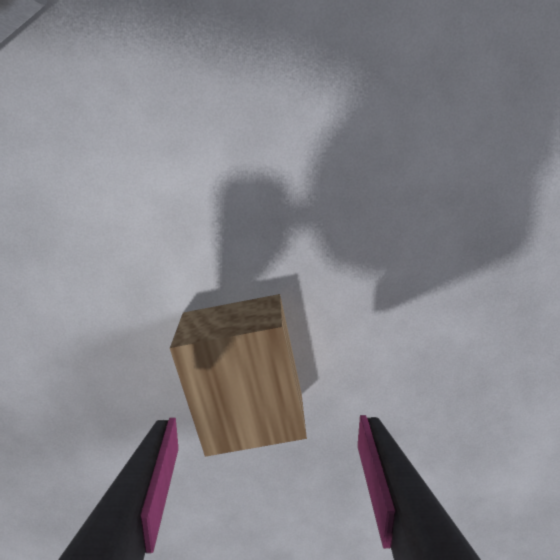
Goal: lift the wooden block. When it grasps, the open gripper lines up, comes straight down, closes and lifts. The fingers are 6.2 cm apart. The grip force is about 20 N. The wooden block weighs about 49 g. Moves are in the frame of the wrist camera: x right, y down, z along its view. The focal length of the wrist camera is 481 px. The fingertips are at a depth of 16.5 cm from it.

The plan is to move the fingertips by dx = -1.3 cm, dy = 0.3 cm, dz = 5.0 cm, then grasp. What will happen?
It's held firmly, and lifts cleanly.

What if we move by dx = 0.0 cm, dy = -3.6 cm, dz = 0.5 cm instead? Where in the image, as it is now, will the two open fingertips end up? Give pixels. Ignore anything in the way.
(180, 325) and (355, 323)

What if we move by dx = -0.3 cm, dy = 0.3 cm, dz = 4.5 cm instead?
(191, 406) and (333, 405)

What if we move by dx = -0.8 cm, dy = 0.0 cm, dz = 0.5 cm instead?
(158, 428) and (333, 425)
